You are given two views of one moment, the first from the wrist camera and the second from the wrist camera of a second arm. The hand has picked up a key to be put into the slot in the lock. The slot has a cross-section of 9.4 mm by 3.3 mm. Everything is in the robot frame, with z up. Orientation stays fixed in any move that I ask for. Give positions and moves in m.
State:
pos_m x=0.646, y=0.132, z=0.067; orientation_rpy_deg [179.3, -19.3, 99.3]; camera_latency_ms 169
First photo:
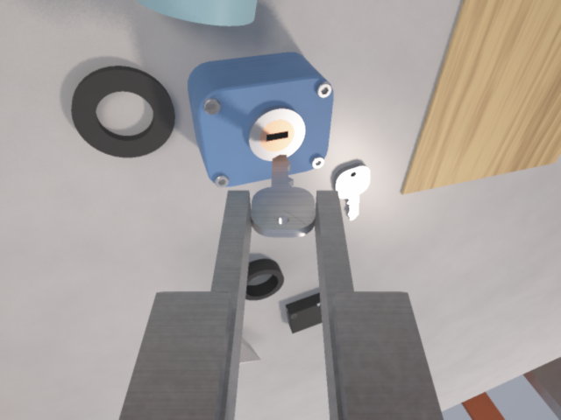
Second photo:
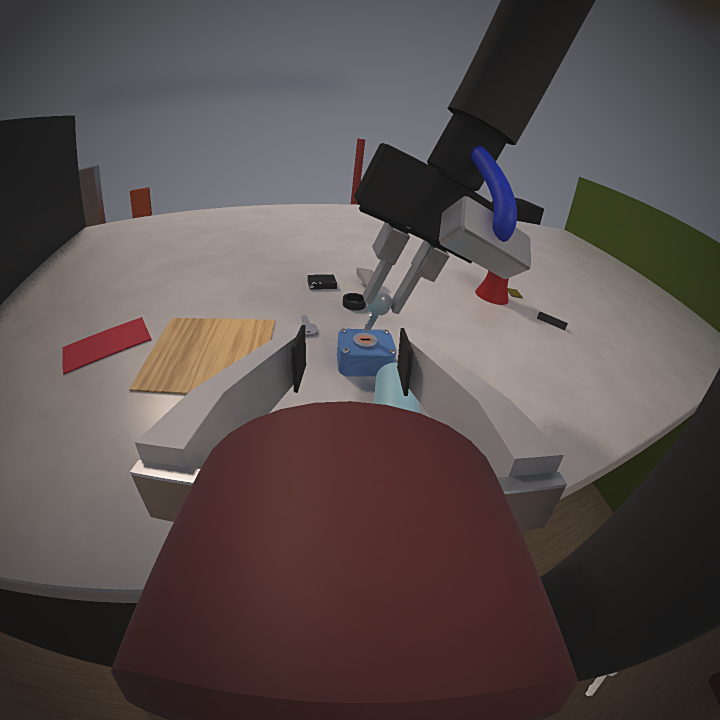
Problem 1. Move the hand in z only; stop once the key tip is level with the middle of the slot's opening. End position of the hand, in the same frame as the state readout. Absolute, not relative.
x=0.646, y=0.132, z=0.060
